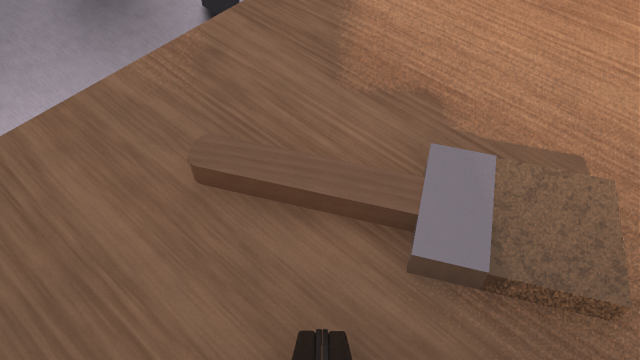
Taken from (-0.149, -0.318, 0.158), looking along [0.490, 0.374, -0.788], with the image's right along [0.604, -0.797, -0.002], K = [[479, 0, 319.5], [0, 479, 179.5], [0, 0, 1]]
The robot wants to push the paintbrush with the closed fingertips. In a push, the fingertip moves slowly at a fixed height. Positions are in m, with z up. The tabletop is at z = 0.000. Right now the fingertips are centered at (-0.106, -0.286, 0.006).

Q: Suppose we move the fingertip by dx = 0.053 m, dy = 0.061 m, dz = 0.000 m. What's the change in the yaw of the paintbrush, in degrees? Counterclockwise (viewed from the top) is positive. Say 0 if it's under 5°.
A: -14

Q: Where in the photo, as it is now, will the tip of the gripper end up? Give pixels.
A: (283, 154)

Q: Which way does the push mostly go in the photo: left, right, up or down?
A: up

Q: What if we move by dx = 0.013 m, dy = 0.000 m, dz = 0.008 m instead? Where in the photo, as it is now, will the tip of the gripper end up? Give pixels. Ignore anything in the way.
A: (346, 300)
